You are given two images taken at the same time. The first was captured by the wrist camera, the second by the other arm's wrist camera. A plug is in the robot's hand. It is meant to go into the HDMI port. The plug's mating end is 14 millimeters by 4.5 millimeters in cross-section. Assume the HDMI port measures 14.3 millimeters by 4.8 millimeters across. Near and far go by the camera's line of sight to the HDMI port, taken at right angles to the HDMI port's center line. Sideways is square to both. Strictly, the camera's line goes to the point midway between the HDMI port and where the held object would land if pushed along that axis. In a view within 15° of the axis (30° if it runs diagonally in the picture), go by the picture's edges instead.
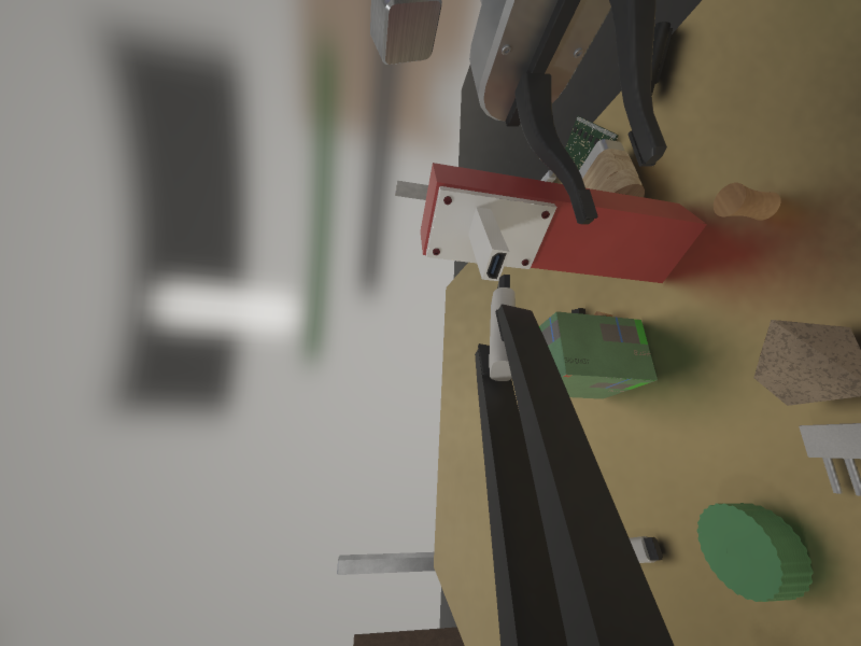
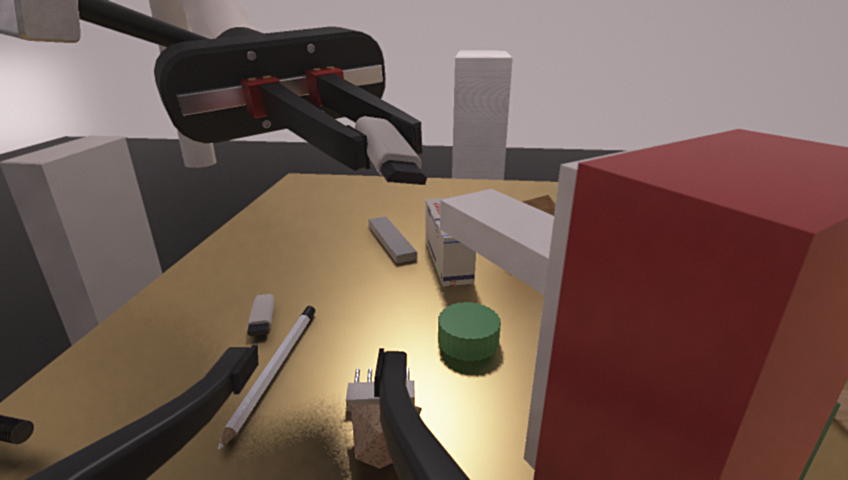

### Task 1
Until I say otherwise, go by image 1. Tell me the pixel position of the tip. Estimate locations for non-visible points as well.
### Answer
(502, 284)
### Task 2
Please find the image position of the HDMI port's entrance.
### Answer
(495, 265)
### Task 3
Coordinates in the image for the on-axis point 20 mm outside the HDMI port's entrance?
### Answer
(504, 288)
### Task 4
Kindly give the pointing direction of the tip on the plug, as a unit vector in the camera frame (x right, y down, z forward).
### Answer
[0.13, -0.78, 0.61]
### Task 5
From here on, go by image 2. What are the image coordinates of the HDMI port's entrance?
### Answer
(466, 208)
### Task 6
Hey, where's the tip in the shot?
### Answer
(408, 178)
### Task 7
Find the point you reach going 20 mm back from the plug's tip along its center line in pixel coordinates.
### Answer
(391, 153)
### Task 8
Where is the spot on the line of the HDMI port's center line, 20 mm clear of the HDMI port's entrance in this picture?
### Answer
(430, 190)
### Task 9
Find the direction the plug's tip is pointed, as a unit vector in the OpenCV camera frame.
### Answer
[0.34, 0.54, -0.77]
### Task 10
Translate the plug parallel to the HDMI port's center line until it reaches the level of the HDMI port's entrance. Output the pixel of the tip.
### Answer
(450, 200)
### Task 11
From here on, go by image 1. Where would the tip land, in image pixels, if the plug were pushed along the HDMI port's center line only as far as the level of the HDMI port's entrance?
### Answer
(491, 255)
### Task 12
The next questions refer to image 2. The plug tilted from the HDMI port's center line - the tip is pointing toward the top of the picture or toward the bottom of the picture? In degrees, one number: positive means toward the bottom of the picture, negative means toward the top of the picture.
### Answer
14
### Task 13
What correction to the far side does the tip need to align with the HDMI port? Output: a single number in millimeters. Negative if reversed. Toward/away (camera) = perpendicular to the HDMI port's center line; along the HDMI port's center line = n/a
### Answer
7
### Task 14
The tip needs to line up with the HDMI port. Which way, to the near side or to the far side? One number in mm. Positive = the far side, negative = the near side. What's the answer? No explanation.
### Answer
7
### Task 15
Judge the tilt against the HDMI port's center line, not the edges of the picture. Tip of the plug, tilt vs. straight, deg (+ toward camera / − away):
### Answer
4°
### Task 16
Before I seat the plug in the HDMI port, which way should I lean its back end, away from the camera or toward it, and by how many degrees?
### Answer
Toward the camera, by 4 degrees.
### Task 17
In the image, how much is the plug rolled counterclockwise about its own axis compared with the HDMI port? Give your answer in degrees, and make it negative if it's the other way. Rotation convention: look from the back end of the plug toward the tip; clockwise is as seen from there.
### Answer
11
